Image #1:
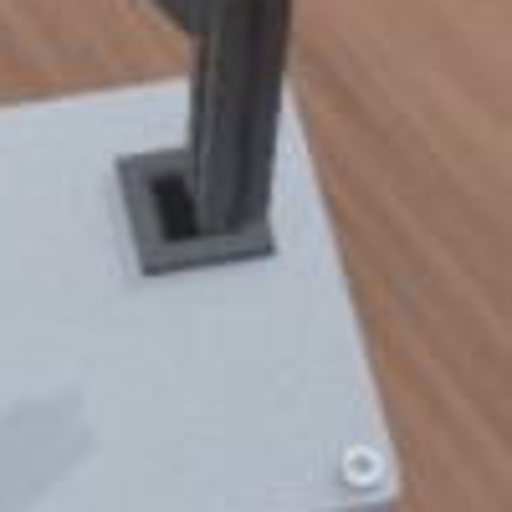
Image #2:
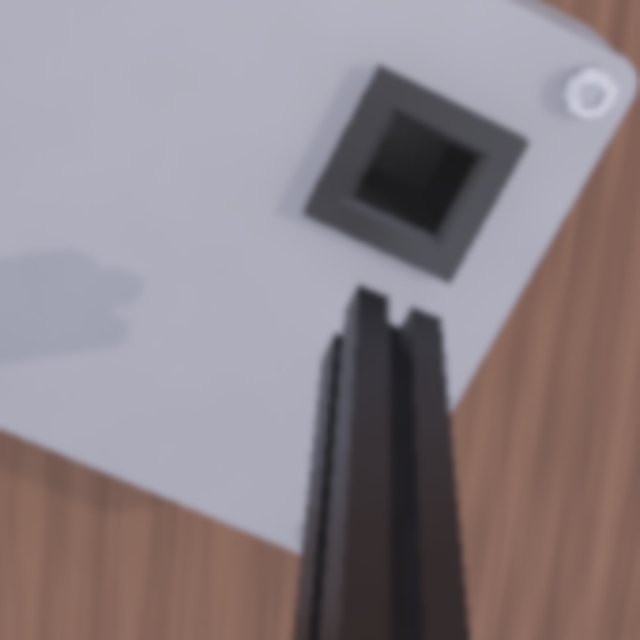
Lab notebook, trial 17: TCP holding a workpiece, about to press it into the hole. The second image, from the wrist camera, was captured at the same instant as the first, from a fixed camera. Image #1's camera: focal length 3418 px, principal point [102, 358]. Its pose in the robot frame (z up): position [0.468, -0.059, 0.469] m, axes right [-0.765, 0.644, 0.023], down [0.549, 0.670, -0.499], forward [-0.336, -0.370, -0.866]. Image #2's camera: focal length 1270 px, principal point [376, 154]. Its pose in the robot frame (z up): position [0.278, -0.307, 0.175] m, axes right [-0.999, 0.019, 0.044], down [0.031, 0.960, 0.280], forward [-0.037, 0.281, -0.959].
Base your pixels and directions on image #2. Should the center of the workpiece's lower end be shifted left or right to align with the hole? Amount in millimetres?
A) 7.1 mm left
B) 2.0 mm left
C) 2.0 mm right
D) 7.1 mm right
D

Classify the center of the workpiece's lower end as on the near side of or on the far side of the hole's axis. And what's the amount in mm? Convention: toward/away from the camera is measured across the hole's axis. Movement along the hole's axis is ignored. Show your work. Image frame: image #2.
Image #2: tip at [381, 338], hole at [416, 179]
Image #1: tip at [226, 198], hole at [195, 201]
Let g be the gap along the axis, d the offset away from image #2's camera, and s the offset to the right in image #2
s ≈ -7.1 mm
In image #2 it looks 16.0 mm out along the axis: 0.31 g + 0.95 d + 0.07 s = 16.0
In image #1 it looks 0.9 mm out along the axis: 0.54 g - 0.5 d + 0.68 s = 0.9
Solving: g = 20.5 mm, d = 10.7 mm
Answer: 10.7 mm to the far side

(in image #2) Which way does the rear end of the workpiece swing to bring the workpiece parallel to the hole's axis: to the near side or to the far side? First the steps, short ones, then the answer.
Tip at [381, 338]
30 mm back along its center line: [379, 497]
If it were straight, that would be at [397, 483]
The difference has a component of 11.2 px to the far side
At about 10.17 px/mm, that's 11.2 / 10.17 = 1.1 mm
Its rear end leans asin(1.1 / 30) = 2° that way, so its tip points to the near side
Answer: Near side
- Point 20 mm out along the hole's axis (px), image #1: [202, 129]
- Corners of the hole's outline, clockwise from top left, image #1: [150, 176], [224, 164], [241, 227], [166, 239]
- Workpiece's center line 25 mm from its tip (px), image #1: [233, 112]
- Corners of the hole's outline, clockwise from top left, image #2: [395, 117], [480, 158], [435, 239], [351, 200]
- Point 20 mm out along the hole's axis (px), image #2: [429, 235]
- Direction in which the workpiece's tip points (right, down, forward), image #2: [0.01, -0.32, 0.95]
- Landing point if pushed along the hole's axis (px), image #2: [373, 269]
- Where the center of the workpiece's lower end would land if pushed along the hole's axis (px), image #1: [218, 271]

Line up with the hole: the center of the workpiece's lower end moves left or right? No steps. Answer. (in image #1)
Left

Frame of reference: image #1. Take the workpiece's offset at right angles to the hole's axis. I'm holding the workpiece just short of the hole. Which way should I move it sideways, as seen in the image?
Left.
